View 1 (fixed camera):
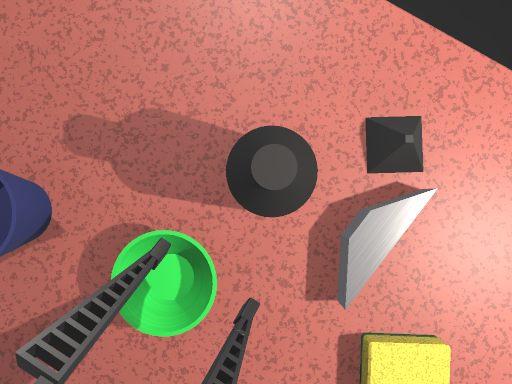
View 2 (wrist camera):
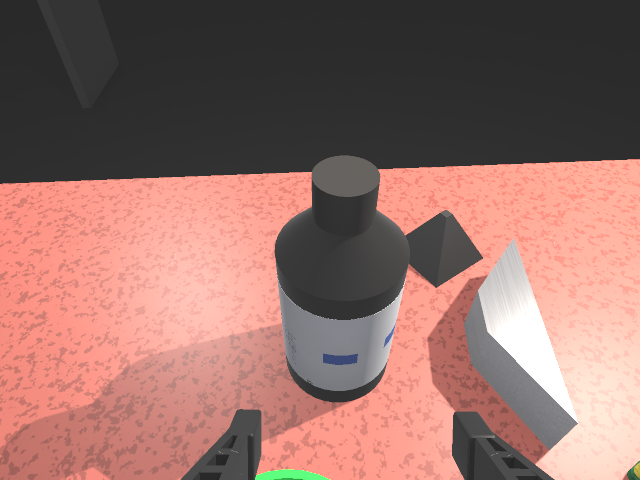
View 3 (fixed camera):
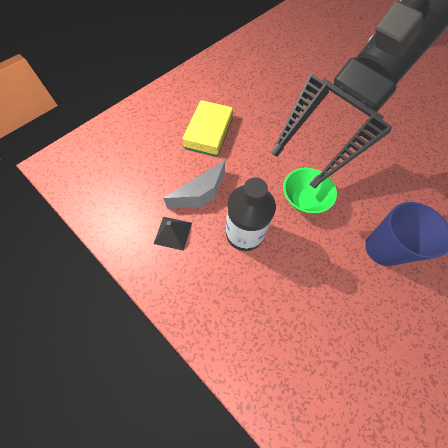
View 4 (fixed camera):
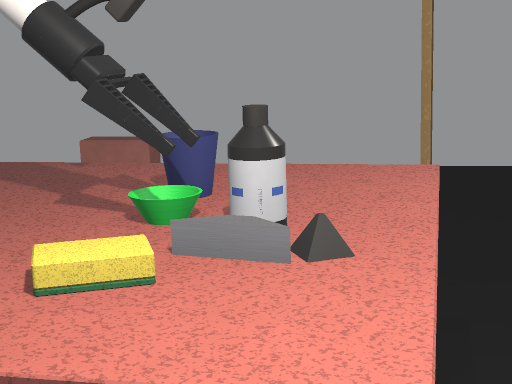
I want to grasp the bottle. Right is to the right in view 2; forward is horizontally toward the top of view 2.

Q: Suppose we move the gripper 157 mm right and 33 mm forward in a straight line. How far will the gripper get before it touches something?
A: All the way
